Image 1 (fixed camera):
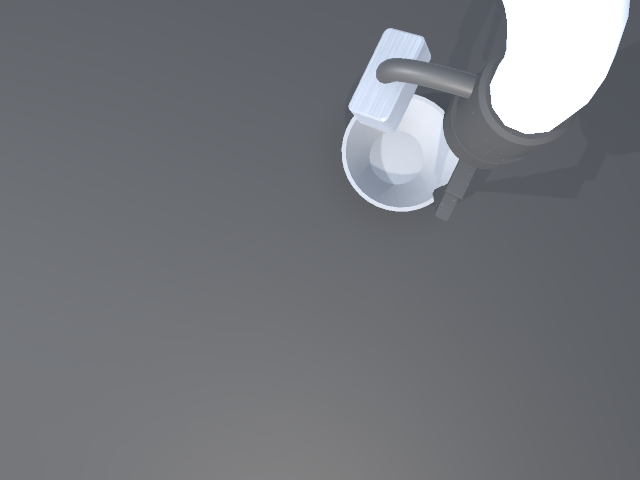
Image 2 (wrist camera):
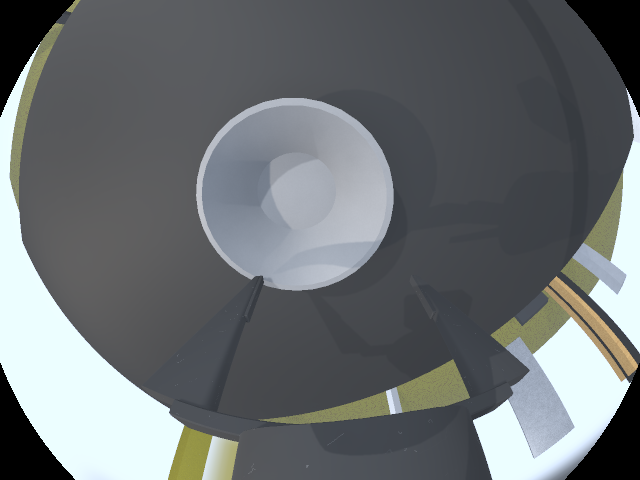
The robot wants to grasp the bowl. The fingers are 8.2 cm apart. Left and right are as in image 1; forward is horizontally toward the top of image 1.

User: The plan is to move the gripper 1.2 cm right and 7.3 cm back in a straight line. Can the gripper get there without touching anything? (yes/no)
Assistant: yes
